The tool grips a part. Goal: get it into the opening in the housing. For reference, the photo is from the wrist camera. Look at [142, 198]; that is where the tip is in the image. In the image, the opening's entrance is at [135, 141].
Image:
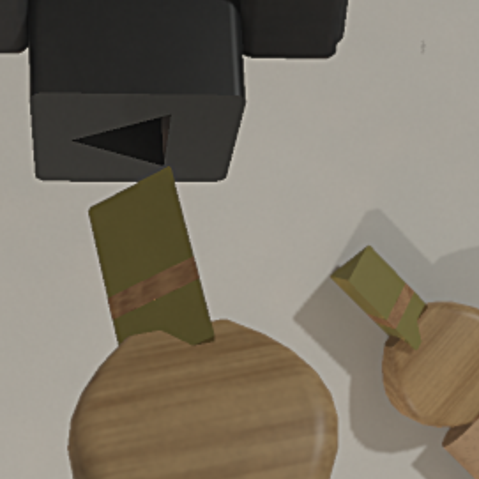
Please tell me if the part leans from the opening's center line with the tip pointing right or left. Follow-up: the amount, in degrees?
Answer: Left, 10°

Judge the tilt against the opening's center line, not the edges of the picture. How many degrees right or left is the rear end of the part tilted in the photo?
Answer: 10° right.

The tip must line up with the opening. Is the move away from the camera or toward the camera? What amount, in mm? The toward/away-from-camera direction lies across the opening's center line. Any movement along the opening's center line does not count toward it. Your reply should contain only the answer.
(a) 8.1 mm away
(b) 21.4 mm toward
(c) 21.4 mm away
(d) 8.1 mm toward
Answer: a

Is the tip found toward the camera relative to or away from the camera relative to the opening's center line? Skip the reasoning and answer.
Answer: Toward

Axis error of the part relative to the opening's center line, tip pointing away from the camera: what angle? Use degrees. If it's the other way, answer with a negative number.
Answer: 10

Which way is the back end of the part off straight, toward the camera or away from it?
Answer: Toward the camera, by 10°.

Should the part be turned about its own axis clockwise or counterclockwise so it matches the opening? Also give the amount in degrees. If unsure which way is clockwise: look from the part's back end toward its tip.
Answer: Clockwise, 3°
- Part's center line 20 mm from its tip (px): [184, 366]
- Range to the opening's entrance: 14.2 cm
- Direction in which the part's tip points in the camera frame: [-0.23, -0.89, 0.38]
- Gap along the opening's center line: 10.7 mm
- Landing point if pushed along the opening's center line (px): [138, 104]
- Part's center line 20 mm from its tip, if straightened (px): [150, 383]
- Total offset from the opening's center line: 8.1 mm
